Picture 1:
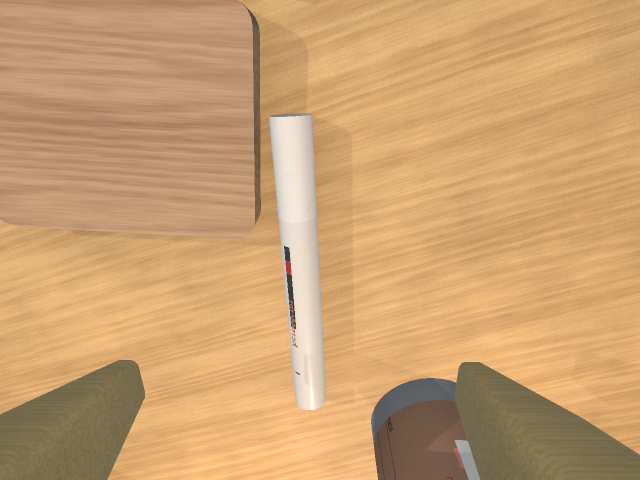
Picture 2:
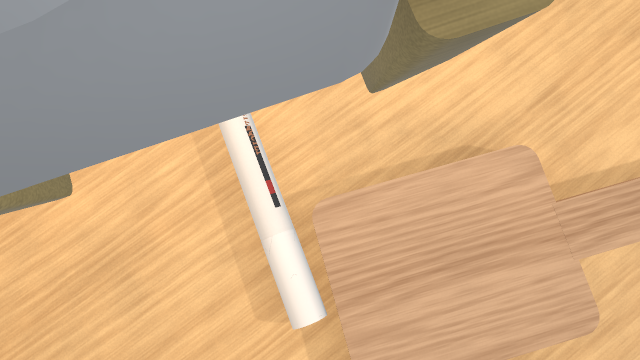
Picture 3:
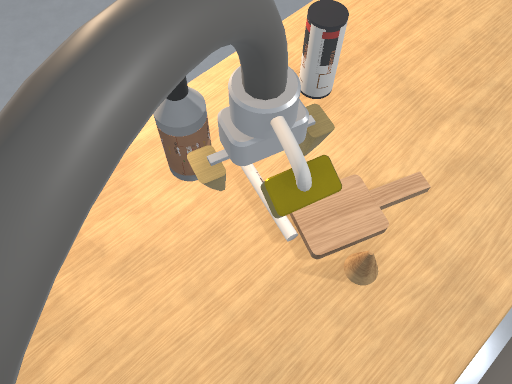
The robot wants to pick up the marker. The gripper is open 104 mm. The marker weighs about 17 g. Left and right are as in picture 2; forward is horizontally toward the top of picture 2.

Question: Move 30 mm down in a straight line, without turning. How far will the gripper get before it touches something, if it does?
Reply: All the way
